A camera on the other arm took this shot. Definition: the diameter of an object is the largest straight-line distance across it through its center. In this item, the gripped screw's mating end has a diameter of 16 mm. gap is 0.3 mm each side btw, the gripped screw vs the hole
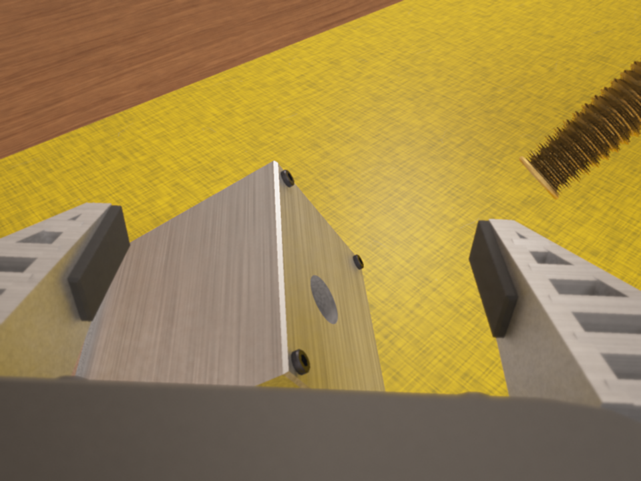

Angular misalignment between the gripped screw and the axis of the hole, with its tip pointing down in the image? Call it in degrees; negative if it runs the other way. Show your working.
Tip at [536, 179]
20 mm back along its center line: [599, 128]
If it were straight, that would be at [610, 144]
The difference has a component of 18.9 px up in the image
At about 3.8 px/mm, that's 18.9 / 3.8 = 5.0 mm
Its tail end leans asin(5.0 / 20) = 14° that way, so its tip points down in the image
=> 14
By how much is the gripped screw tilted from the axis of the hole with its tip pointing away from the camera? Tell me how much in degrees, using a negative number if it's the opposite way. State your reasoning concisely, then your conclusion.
If it were straight, the gripped screw would be seen about 94° from end-on
It's seen about 90° from end-on
Its tail end leans 94 - 90 = 4° towards the camera, so its tip points away from the camera
=> 4
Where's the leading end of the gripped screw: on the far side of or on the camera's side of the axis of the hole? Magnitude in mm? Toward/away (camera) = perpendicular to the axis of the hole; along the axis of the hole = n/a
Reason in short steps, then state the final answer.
Tip at [536, 179], hole at [324, 299]
Gap along the axis ≈ 70.8 mm
Pushed straight in, it lands at [318, 282]
Its miss has a component of 1.6 px away from the camera
Scale that way ≈ 1.09 px/mm
Offset = 1.6 / 1.09 = 1.5 mm
=> Far side, 1.5 mm
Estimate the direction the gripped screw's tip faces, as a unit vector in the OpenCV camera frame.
[-0.69, 0.63, 0.35]
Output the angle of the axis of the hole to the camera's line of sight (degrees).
70 deg
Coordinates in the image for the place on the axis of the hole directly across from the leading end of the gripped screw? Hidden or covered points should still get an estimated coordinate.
[546, 197]
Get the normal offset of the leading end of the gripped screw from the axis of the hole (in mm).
5.8 mm
